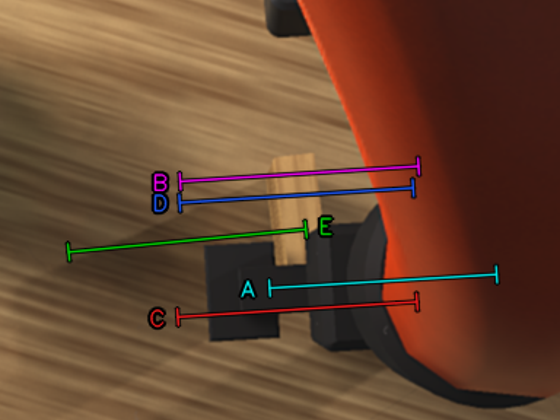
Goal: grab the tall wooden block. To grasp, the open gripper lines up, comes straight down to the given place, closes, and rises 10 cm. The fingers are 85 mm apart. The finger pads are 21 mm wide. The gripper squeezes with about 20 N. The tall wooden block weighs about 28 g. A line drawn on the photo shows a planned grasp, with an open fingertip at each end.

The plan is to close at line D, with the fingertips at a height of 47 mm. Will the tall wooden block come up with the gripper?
Yes.
